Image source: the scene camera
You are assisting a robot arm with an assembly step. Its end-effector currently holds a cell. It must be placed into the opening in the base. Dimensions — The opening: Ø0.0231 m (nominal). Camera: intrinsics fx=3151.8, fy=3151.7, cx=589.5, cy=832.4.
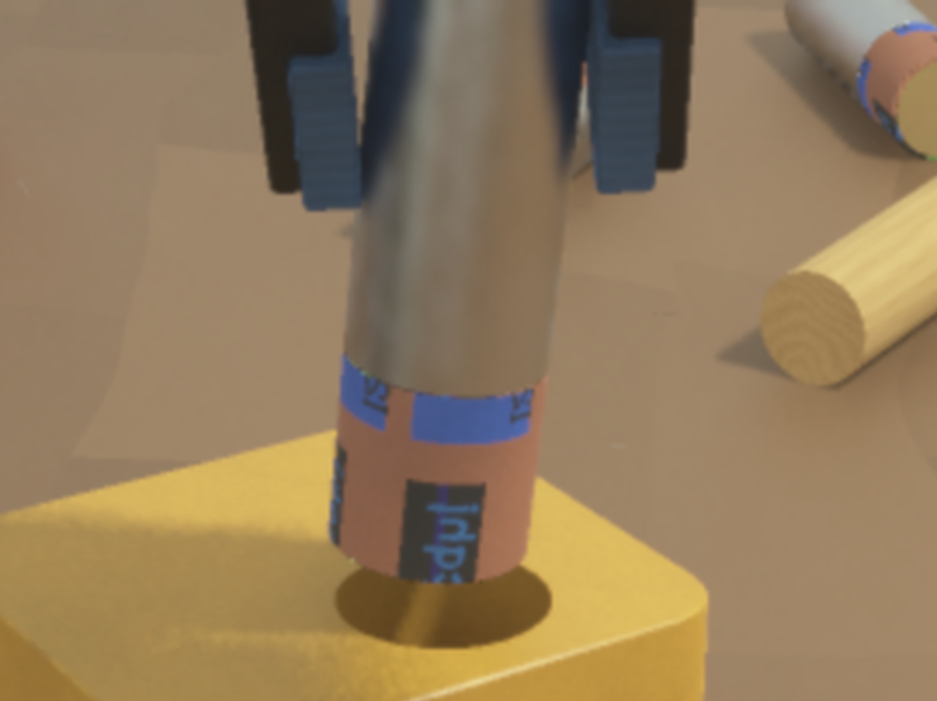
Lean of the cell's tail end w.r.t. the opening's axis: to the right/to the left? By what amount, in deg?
Right, 5.6°
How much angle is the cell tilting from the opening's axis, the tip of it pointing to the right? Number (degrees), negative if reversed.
-5.6
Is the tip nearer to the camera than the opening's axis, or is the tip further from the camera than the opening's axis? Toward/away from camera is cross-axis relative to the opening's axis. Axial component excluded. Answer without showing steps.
Further
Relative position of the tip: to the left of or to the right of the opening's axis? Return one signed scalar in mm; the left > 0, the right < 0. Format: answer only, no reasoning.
1.6
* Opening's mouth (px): (443, 598)
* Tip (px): (427, 540)
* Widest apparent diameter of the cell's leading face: 200 px
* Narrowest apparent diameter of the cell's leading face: 87 px
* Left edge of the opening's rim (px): (334, 598)
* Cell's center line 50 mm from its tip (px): (474, 76)
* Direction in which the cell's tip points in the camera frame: [-0.12, 0.85, 0.51]
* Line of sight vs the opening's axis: 63.1°
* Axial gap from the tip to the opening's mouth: 6.2 mm
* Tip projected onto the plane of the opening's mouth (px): (428, 593)
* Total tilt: 5.6°
